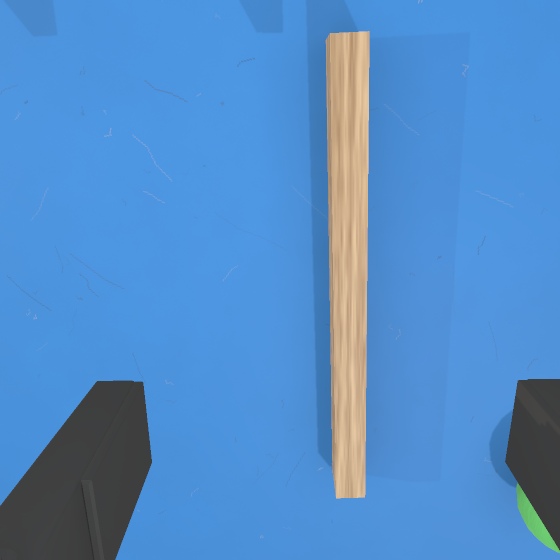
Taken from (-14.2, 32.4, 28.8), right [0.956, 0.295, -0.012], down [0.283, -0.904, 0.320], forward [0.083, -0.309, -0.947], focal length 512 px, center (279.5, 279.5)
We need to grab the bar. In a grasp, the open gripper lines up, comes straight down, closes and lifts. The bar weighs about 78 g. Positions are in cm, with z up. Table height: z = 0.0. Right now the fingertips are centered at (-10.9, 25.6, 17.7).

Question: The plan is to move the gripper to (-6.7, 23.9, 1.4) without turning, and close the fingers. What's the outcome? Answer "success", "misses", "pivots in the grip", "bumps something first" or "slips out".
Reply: success

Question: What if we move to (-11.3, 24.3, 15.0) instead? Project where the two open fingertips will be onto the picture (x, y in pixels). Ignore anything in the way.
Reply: (151, 400) and (445, 399)

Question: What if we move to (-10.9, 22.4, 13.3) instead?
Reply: (160, 423) and (418, 422)

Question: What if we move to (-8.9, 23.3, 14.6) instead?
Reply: (217, 439) and (496, 438)

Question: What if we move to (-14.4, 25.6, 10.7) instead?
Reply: (105, 290) and (347, 288)
